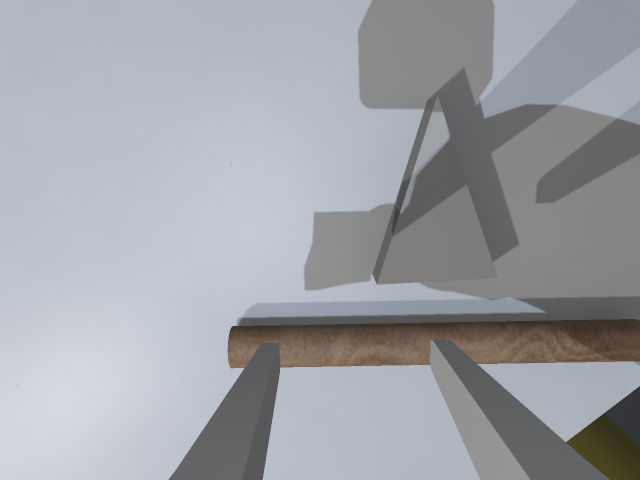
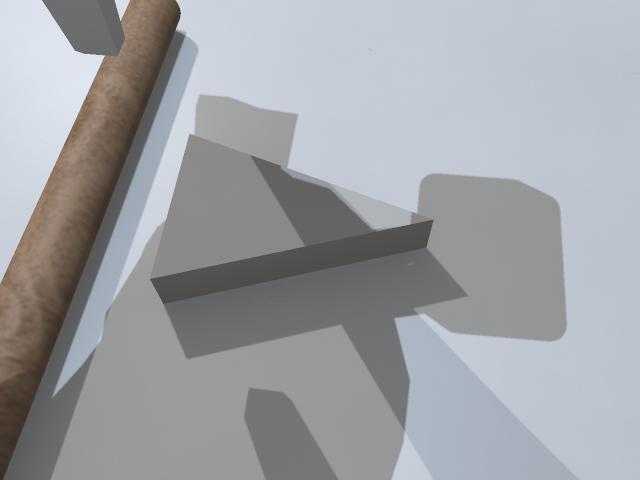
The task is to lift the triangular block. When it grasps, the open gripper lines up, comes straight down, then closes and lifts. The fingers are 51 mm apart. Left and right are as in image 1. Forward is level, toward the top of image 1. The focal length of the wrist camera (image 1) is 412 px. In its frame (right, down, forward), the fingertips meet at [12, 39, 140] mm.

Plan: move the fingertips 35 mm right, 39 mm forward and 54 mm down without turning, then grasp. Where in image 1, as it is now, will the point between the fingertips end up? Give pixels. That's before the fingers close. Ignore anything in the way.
[425, 215]

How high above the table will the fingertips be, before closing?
9 mm

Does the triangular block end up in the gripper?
Yes.

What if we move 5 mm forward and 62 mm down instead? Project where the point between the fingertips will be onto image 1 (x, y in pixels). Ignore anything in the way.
[344, 282]

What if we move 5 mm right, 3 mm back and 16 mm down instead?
[364, 342]

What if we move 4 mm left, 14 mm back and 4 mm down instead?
[341, 384]

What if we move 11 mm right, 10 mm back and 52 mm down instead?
[370, 320]

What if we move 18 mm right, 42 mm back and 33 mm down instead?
[387, 406]

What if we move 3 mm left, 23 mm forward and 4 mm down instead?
[347, 285]

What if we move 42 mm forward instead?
[357, 233]
